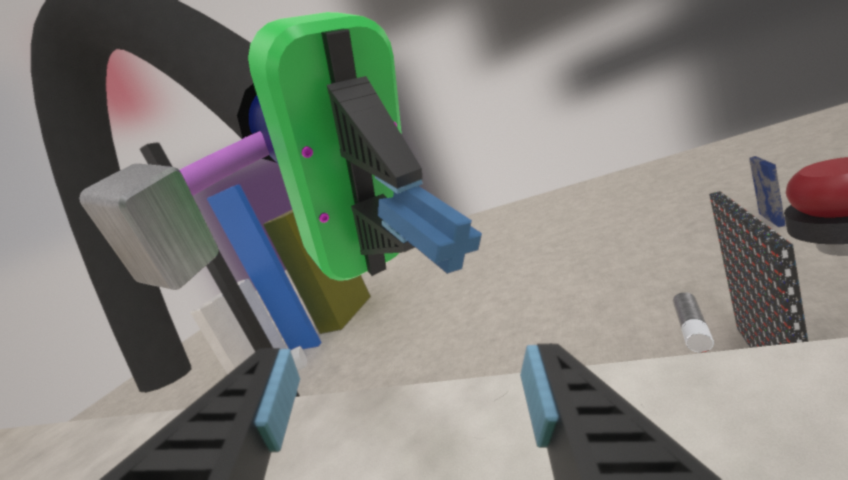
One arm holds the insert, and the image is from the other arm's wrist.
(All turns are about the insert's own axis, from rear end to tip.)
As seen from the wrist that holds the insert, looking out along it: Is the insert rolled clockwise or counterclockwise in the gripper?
counterclockwise
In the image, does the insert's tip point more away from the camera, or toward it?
toward
